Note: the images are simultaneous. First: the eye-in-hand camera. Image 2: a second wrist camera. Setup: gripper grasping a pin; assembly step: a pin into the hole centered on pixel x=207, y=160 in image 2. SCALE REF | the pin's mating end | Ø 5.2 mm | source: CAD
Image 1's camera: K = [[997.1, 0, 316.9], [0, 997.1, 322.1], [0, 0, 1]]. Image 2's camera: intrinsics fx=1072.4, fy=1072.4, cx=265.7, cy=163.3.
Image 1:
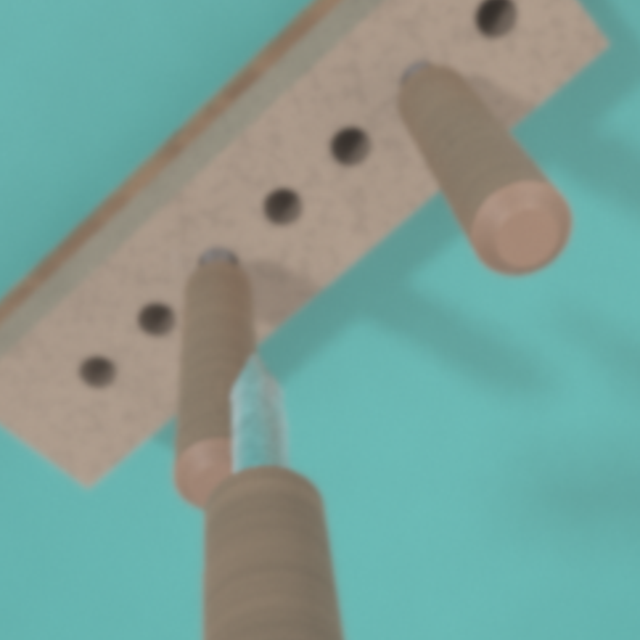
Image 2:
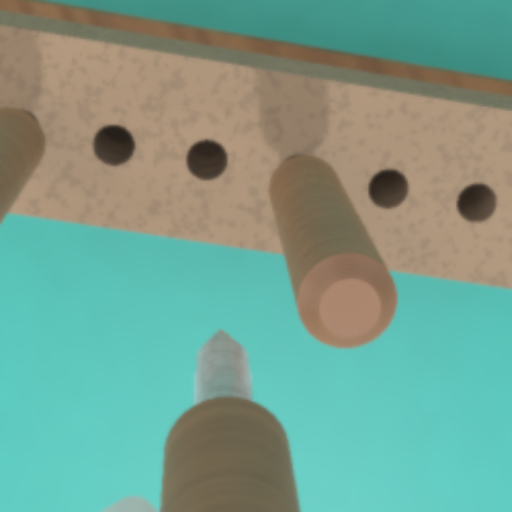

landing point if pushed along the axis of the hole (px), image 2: (213, 204)
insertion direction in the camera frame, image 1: [-0.09, -0.48, 0.88]
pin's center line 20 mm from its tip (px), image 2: (225, 421)
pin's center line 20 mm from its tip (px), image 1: (261, 471)
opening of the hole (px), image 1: (283, 207)
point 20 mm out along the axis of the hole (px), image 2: (208, 194)
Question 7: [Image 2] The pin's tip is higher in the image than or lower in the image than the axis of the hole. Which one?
lower
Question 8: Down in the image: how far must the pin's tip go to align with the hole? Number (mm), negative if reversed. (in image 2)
-6.9
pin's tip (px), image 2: (220, 332)
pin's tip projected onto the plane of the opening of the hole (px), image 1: (242, 186)
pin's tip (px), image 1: (254, 357)
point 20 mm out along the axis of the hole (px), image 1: (291, 262)
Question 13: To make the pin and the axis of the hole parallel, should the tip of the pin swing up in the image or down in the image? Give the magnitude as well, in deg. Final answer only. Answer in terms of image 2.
0°
